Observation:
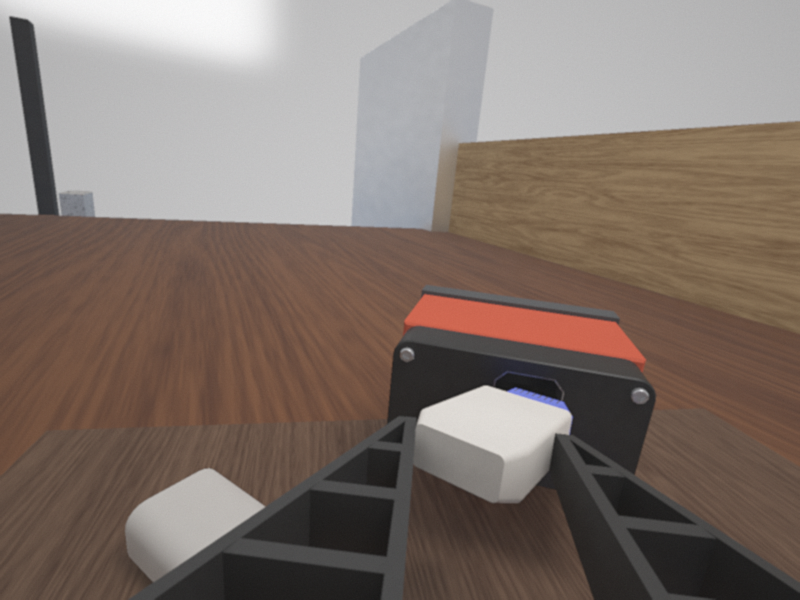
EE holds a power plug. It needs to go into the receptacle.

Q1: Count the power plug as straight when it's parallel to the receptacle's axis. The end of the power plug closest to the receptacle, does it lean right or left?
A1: It leans right.
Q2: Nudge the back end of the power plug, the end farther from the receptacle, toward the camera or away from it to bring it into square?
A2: Away from it
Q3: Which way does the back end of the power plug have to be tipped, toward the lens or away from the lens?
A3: Away from the lens
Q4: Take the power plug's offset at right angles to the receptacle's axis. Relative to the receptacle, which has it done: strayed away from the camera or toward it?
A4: away
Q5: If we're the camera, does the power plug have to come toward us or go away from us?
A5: toward us
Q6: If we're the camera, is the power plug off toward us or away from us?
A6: away from us
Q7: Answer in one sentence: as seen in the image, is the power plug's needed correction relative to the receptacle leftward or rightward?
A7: Its needed correction is leftward.
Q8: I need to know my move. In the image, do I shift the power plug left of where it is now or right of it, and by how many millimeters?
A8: Left of it, 1.9 mm
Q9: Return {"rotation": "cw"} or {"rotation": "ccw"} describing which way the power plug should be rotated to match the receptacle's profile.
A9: {"rotation": "cw"}
